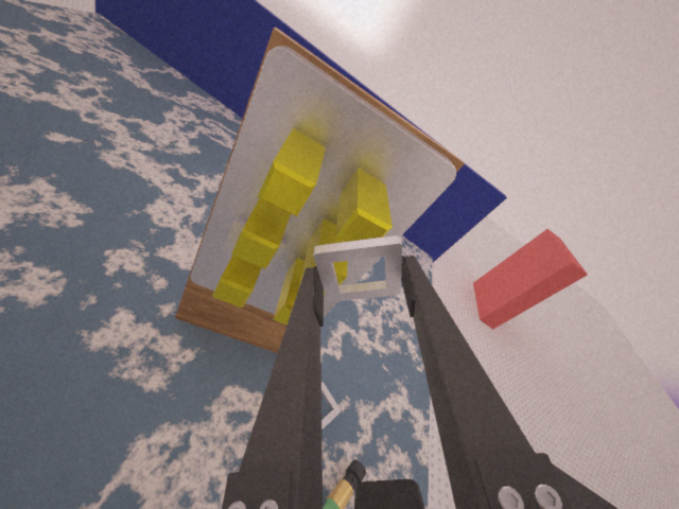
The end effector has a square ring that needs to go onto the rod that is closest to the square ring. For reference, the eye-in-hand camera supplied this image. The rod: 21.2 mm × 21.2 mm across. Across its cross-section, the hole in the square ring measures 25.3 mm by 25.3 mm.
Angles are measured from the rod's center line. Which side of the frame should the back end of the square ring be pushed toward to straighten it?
Left

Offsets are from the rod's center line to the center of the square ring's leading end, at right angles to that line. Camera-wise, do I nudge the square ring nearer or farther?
nearer

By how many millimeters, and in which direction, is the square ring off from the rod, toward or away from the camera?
11.5 mm away from the camera

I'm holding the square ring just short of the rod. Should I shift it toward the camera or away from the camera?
I should shift it toward the camera.

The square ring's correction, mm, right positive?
1.8 mm

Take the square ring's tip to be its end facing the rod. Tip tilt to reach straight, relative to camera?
6.8° away from the camera.

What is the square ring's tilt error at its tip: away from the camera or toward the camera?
The tip is off by 6.8° toward the camera.
